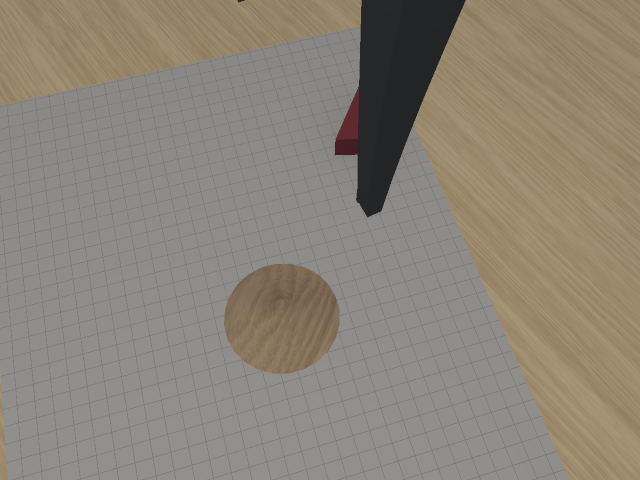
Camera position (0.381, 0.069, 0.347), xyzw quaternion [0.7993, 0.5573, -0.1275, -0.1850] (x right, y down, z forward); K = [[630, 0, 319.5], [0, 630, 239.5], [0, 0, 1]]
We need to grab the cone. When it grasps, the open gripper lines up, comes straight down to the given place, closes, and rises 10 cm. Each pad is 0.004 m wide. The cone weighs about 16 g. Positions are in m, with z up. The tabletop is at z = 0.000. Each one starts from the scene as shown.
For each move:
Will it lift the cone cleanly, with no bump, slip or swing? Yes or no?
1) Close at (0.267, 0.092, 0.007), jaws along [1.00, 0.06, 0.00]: No
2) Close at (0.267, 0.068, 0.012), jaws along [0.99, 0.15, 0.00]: No
